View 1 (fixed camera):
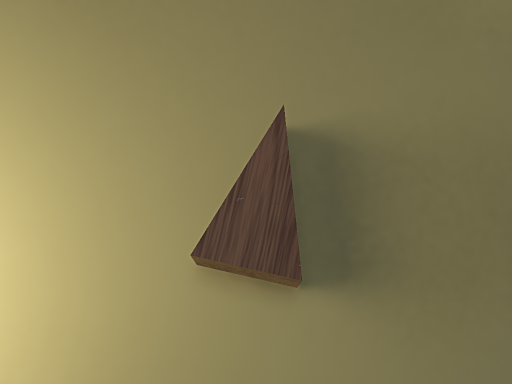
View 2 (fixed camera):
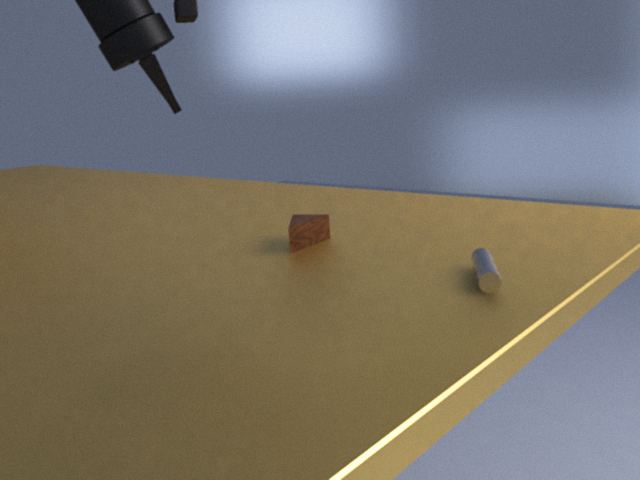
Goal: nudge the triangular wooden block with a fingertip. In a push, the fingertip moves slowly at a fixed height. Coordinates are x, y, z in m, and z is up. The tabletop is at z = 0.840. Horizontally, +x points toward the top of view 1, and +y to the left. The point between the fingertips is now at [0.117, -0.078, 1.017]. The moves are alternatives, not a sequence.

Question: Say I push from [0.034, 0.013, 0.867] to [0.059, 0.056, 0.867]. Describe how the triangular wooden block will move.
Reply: It slides, and turns clockwise by about 25° (seen from above).

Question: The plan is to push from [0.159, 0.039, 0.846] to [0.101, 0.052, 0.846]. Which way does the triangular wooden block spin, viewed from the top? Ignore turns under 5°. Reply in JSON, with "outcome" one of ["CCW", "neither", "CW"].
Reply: {"outcome": "neither"}

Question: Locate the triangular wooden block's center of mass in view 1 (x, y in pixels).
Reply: [258, 218]

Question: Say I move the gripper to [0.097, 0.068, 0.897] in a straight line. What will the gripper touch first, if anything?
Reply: Nothing

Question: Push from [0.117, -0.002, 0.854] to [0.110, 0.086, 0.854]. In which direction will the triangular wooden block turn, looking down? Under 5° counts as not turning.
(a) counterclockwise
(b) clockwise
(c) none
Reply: a

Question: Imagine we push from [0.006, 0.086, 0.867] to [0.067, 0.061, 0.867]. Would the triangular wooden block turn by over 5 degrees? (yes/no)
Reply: no
